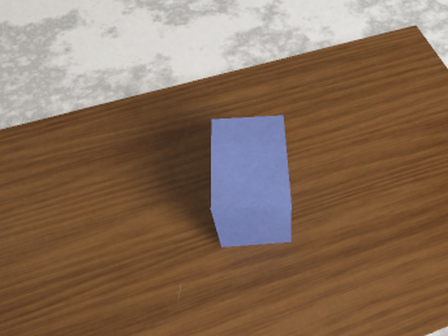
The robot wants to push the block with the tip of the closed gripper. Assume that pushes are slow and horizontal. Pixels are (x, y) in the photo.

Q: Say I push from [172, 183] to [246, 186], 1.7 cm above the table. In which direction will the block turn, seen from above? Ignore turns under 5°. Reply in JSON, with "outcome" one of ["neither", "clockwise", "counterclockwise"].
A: {"outcome": "neither"}
